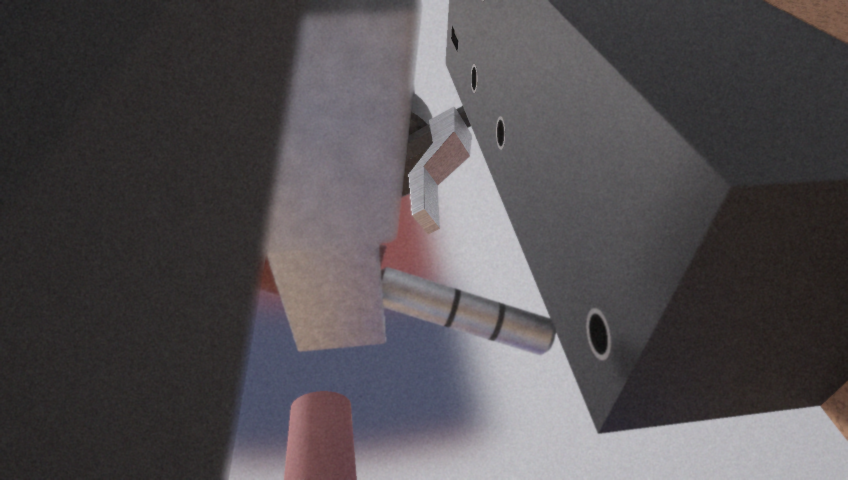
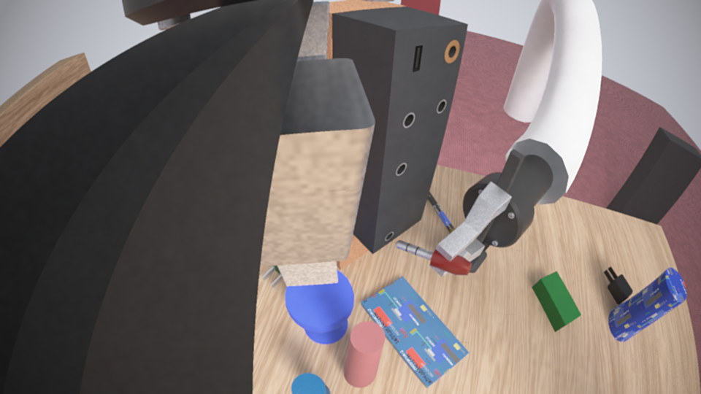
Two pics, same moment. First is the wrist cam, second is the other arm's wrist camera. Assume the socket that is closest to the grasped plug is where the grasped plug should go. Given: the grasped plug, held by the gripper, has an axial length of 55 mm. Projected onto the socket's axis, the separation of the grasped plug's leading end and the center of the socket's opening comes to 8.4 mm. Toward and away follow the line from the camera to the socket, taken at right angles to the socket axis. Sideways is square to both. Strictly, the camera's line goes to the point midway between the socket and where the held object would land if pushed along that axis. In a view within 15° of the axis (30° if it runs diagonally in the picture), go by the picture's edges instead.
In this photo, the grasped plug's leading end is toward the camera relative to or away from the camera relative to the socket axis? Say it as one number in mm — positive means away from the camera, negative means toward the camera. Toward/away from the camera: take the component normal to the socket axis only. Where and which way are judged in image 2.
0.1
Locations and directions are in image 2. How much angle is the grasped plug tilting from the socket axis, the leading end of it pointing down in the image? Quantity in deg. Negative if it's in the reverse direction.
20
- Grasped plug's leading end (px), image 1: [550, 338]
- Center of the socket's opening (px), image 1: [598, 333]
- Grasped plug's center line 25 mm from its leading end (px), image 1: [404, 293]
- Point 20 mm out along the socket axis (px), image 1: [480, 345]
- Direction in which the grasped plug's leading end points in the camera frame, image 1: [0.95, 0.30, 0.05]
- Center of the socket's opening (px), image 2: [389, 236]
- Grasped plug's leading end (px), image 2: [397, 243]
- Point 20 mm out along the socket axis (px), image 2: [408, 254]
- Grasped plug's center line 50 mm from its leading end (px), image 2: [461, 266]
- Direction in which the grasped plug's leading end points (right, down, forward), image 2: [-0.77, -0.22, 0.60]
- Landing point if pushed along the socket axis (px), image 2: [389, 236]
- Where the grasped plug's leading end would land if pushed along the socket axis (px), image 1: [598, 333]
